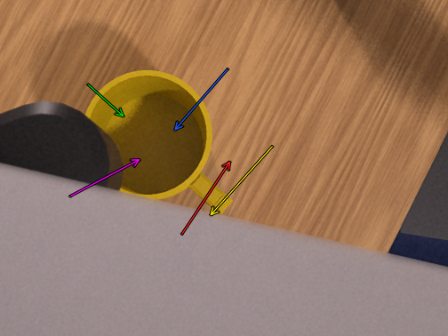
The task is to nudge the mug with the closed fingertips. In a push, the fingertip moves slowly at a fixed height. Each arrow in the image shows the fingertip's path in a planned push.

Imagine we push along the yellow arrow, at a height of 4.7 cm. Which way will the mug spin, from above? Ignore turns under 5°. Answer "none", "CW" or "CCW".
CW
